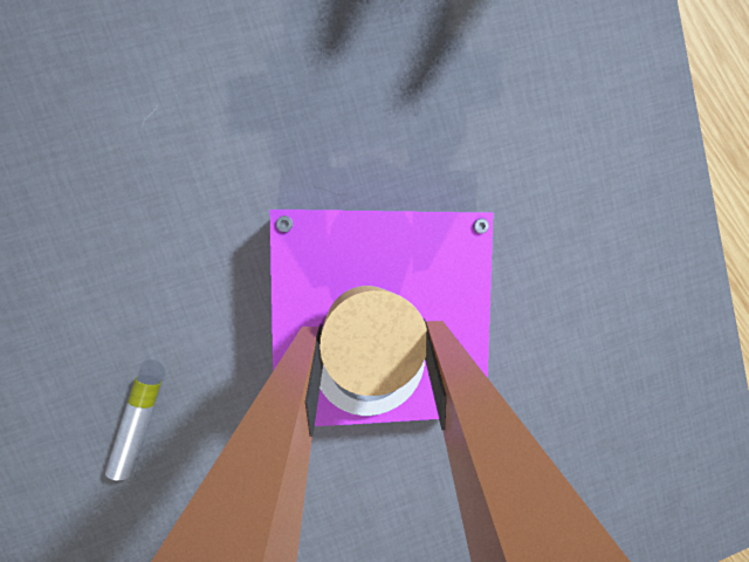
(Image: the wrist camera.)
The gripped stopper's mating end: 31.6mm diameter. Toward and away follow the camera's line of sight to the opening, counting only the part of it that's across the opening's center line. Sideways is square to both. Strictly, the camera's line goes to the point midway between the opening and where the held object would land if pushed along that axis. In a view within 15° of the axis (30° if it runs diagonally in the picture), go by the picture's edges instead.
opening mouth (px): [370, 361]
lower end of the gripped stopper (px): [366, 325]
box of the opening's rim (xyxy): [329, 321, 410, 401]
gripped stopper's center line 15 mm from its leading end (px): [371, 337]
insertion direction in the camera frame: [-0.15, -0.10, 0.98]
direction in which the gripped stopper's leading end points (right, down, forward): [-0.14, -0.15, 0.98]
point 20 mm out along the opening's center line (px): [378, 378]
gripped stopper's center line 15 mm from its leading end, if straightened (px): [371, 335]
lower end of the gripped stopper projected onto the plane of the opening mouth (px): [362, 319]

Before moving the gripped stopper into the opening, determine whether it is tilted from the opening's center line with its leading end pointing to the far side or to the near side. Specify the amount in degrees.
2.4° to the near side

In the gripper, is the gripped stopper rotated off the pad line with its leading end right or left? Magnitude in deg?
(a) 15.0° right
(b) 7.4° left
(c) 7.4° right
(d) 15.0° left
b

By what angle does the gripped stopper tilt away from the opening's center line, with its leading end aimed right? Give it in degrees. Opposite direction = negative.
1.5

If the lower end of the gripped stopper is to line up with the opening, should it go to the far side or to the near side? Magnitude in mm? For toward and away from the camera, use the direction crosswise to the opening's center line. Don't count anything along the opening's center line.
16.4 mm to the far side

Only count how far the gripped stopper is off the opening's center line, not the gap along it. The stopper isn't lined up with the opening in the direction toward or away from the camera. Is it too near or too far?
Too near
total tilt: 2.8°
